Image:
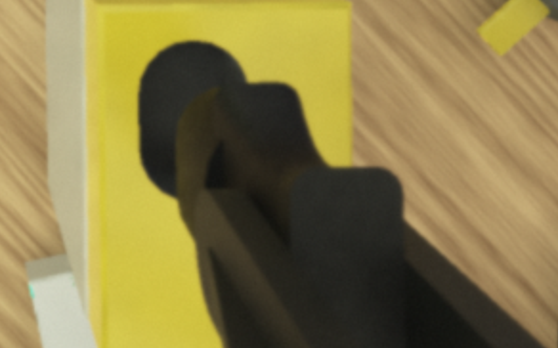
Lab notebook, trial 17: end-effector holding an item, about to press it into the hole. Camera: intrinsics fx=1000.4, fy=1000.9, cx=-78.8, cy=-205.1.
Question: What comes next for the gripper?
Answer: It's lined up and straight, so guide it straight in.

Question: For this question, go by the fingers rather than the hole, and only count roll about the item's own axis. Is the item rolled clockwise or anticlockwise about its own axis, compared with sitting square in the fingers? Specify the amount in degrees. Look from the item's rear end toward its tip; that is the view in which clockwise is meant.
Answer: 0 deg

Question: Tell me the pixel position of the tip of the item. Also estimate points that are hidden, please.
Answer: [227, 165]

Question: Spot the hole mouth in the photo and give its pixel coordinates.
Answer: [193, 121]

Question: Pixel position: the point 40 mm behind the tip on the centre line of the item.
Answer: [331, 302]

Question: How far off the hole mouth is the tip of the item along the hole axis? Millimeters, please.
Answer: 19.5 mm

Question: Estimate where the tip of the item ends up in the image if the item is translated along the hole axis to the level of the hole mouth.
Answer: [194, 122]
